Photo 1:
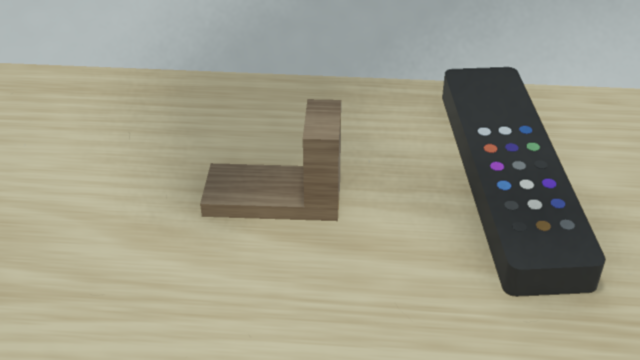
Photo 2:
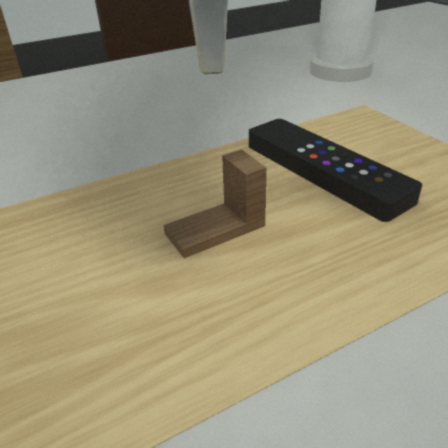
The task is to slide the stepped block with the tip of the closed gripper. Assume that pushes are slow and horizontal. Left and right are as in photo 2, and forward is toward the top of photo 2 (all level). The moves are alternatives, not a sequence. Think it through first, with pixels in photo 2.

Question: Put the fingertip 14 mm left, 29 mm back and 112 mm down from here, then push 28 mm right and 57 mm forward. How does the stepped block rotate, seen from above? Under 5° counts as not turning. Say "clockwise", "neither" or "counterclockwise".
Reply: Center of mass: (230, 204)
Path: (201, 230) to (235, 189)
Looking along the push, its line passes 11 mm left of the center of mass.
Pushing on the left turns it clockwise.
Answer: clockwise

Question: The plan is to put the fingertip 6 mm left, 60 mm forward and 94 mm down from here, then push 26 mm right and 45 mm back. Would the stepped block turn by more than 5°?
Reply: Center of mass: (230, 204)
Path: (212, 154) to (243, 179)
Looking along the push, its line passes 20 mm left of the center of mass.
Pushing on the left turns it clockwise.
Answer: Yes

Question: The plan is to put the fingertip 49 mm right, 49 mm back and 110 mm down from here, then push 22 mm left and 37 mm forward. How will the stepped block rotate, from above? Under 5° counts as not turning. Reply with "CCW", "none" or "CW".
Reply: Center of mass: (230, 204)
Path: (286, 242) to (253, 213)
Looking along the push, its line passes 12 mm right of the center of mass.
Pushing on the right turns it counterclockwise.
Answer: CCW

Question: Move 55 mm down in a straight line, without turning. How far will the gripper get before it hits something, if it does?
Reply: Path of the gripper's tip: (212, 70) to (216, 145)
Height above the table: 124 mm to 69 mm
Nothing is in the way.
Answer: All the way

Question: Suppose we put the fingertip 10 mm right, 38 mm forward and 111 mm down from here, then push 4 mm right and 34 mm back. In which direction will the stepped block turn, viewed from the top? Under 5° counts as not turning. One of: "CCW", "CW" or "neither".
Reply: Center of mass: (230, 204)
Path: (231, 182) to (236, 203)
Looking along the push, its line passes 6 mm left of the center of mass.
Pushing on the left turns it clockwise.
Answer: CW
